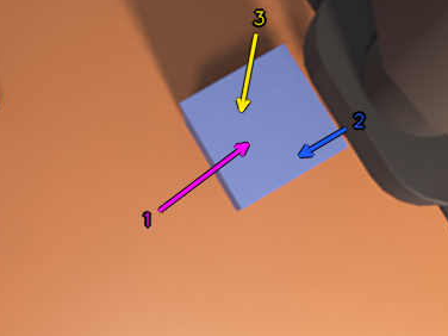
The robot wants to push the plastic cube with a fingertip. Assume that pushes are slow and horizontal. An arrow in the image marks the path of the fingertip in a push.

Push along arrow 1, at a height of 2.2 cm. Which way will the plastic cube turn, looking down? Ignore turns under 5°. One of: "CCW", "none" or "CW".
none
